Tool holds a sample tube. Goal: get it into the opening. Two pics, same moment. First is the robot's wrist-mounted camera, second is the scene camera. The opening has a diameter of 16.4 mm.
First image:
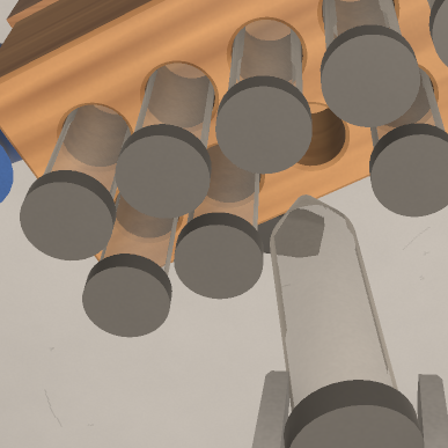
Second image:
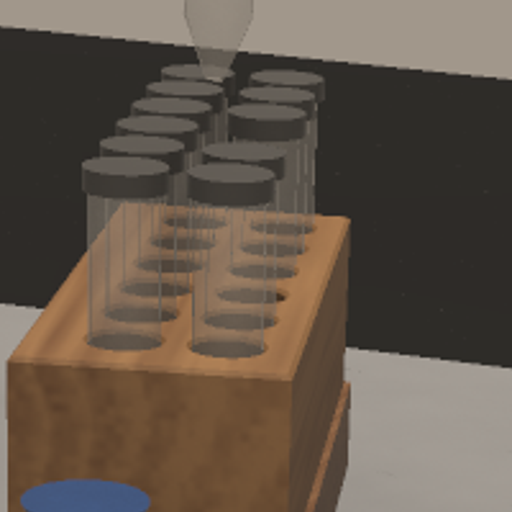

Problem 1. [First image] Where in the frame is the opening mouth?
[311, 137]
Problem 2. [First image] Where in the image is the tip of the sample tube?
[305, 203]
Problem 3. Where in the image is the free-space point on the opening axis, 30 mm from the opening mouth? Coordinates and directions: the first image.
[314, 200]
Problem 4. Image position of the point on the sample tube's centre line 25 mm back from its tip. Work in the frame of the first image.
[319, 276]
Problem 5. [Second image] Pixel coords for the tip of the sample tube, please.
[214, 79]
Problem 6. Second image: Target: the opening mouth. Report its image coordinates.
[251, 293]
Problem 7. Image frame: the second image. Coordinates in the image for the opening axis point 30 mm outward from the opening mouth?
[254, 167]
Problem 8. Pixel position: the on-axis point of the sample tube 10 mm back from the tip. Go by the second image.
[216, 35]
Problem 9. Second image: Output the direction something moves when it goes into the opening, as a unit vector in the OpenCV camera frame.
[-0.06, 0.92, 0.40]
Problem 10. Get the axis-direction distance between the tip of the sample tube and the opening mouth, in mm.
49.2
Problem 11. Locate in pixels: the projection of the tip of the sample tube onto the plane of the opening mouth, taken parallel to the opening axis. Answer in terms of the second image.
[210, 288]
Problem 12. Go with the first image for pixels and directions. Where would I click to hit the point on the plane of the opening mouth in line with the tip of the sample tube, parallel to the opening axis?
[302, 97]
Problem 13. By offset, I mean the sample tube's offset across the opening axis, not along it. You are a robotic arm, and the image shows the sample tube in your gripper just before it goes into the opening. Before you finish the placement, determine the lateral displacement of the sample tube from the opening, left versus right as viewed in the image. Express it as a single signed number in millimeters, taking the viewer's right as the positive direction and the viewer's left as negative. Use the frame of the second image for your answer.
-9.9 mm
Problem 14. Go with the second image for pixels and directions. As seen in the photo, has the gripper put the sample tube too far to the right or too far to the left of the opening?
It has put it too far to the left.
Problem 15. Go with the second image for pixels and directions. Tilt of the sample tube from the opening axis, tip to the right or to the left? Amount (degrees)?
2° left
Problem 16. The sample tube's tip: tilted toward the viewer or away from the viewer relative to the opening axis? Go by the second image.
Toward
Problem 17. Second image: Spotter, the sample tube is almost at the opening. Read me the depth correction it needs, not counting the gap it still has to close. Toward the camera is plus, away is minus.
+3.8 mm
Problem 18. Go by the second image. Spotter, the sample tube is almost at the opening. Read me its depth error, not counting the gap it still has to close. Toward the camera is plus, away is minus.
-3.8 mm
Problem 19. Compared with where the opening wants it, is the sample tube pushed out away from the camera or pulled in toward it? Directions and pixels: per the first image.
Pulled in
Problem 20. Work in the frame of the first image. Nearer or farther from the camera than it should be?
nearer
